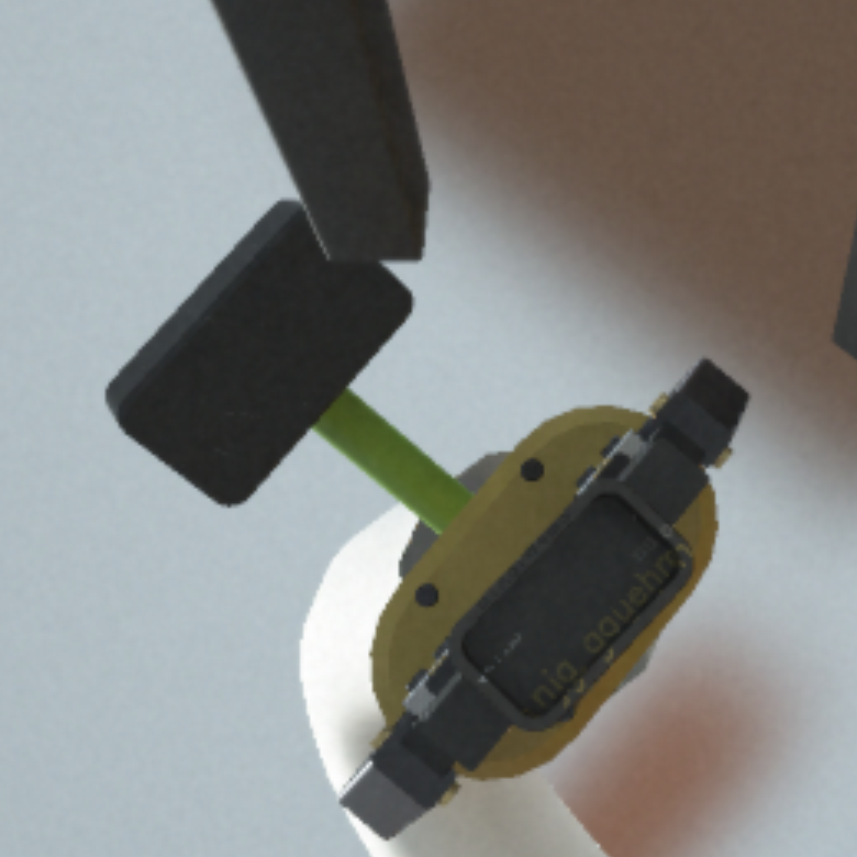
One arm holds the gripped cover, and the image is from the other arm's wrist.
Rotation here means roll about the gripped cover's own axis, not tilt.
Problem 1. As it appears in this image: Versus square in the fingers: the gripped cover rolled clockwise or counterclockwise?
Clockwise
